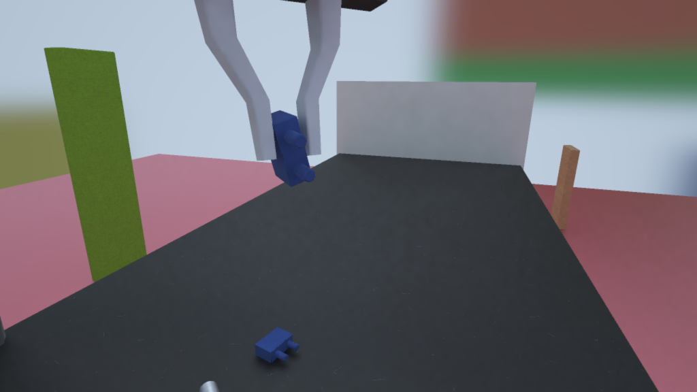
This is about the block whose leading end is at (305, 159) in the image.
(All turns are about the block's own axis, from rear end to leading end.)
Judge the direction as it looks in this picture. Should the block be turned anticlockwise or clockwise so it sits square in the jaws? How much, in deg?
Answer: 16 degrees clockwise

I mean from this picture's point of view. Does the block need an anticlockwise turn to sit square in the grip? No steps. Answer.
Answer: no

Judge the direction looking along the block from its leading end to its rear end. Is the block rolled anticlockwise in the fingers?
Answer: yes

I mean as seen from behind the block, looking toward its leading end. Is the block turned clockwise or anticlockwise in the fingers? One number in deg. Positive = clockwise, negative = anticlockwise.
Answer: 16
